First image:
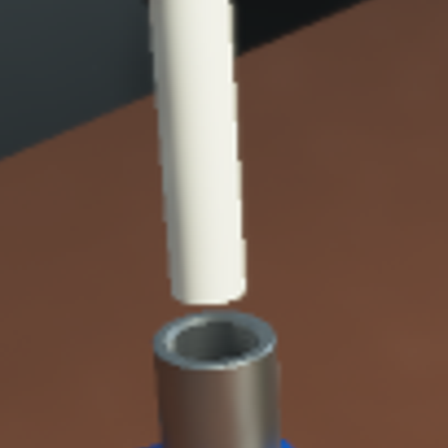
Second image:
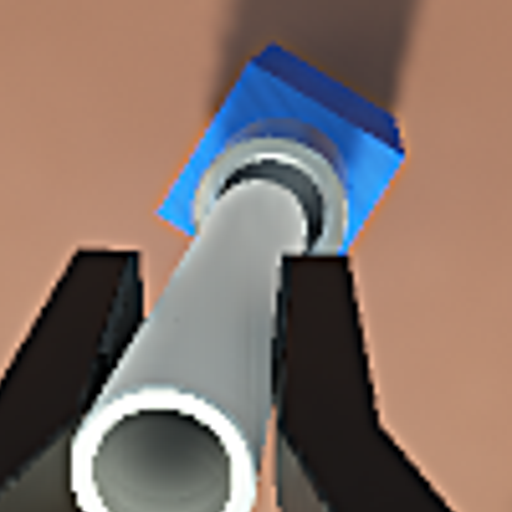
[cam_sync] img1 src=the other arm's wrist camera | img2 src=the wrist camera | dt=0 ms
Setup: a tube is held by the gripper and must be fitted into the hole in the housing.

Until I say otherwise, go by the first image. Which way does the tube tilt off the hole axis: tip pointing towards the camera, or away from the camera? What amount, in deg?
0 degrees
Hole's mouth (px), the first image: (214, 337)
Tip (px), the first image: (208, 288)
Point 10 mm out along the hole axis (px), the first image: (210, 275)
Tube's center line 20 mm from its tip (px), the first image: (199, 157)
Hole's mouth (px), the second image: (269, 214)
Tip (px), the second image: (258, 227)
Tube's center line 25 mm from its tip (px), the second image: (239, 275)
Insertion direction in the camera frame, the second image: [0.00, 0.01, 1.00]
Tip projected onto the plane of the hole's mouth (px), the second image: (263, 215)
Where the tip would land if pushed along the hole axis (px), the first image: (211, 339)
